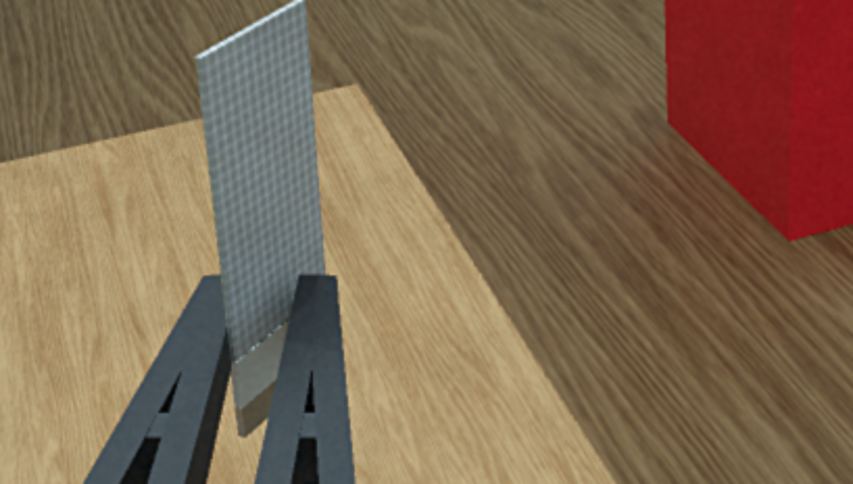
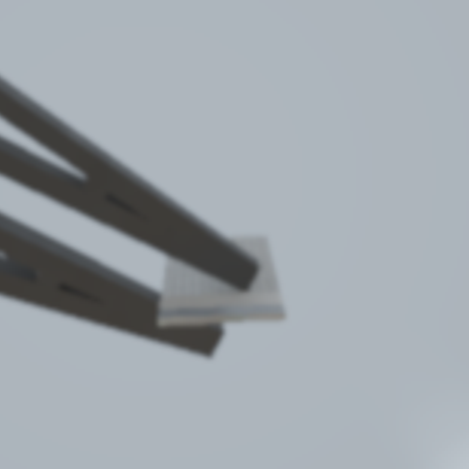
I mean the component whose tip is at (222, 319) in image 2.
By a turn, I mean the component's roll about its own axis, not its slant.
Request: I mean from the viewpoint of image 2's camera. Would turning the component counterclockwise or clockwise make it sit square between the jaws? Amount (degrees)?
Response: Clockwise, 30 deg

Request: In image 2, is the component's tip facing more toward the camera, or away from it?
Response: Toward
